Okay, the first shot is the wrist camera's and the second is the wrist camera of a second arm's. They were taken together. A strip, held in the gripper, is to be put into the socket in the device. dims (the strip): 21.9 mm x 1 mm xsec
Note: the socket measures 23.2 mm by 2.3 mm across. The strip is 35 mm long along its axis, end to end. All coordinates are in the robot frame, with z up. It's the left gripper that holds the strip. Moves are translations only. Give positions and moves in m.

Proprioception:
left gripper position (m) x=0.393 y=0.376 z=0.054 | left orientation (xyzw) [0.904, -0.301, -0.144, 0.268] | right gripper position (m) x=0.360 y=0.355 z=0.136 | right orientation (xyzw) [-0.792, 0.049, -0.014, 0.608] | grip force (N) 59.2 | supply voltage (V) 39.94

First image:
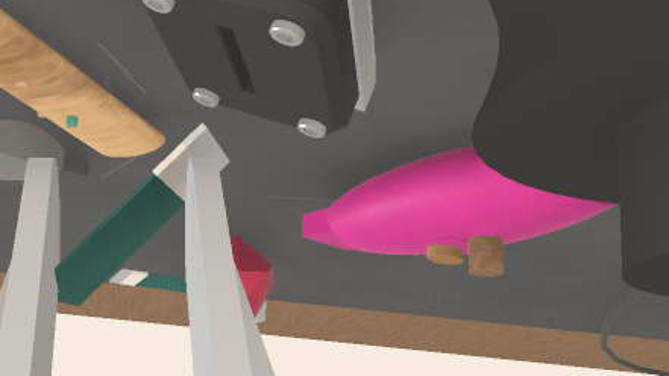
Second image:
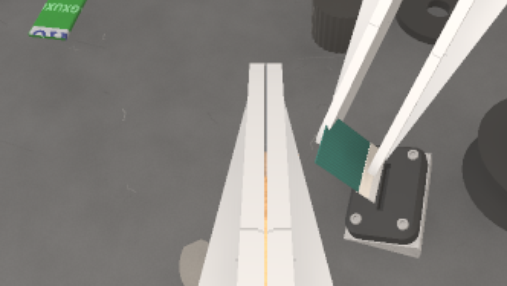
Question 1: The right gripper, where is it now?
x=0.360 y=0.355 z=0.136
